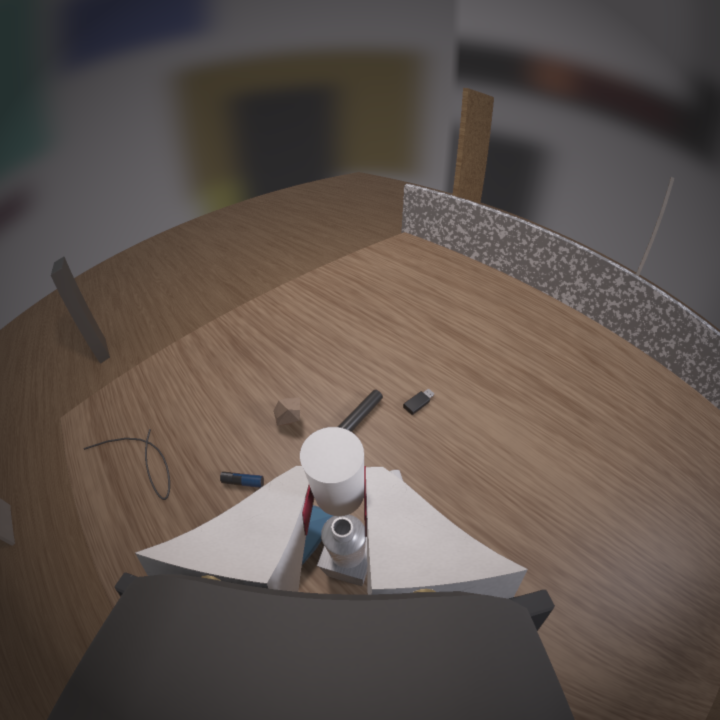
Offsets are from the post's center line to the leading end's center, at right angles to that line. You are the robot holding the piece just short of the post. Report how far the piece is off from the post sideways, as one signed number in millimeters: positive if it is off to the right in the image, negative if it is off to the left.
+3 mm

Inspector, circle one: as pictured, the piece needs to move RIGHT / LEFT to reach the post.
Left

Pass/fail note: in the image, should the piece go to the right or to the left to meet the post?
To the left

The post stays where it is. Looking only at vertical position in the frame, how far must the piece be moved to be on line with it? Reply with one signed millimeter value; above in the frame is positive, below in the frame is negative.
+6 mm

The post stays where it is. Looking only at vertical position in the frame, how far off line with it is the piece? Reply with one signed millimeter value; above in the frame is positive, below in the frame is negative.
-6 mm
